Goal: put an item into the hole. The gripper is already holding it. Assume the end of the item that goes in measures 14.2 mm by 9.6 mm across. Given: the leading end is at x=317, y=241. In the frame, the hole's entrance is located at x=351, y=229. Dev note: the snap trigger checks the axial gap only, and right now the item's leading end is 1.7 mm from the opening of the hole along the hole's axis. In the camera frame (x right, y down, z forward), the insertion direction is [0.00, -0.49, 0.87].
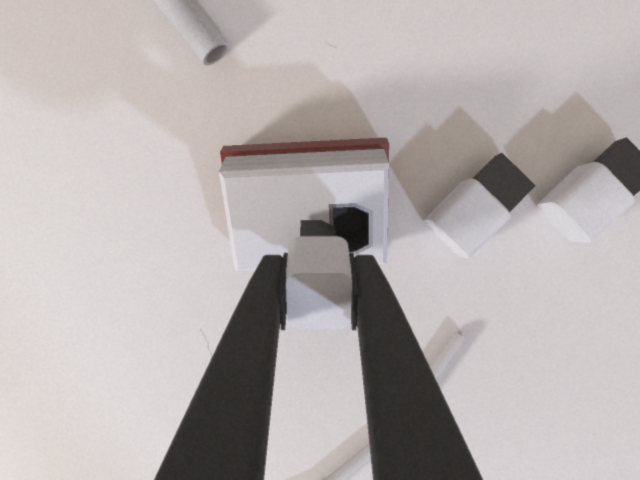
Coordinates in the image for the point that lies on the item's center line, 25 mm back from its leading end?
x=318, y=291

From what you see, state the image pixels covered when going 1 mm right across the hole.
3.5

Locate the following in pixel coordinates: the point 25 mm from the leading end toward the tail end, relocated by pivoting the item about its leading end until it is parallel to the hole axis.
x=317, y=292

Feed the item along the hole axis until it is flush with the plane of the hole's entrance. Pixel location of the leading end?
x=317, y=238

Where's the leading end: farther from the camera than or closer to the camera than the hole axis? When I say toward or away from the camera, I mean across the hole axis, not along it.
Farther

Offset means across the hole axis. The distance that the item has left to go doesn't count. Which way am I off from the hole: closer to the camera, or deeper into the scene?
Deeper into the scene.

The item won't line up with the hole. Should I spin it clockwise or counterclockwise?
Spin it 3° counterclockwise.

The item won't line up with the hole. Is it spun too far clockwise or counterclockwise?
It's spun 3° too far clockwise.

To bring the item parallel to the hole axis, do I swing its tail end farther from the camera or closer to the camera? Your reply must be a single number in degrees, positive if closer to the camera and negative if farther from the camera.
-1

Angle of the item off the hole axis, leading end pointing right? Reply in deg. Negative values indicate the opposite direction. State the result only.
-1
